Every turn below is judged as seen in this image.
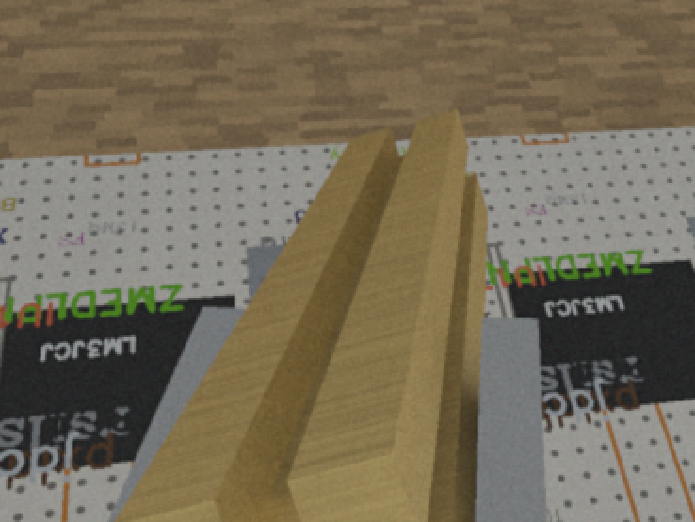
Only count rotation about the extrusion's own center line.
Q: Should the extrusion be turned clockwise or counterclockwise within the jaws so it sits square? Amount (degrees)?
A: 18° clockwise
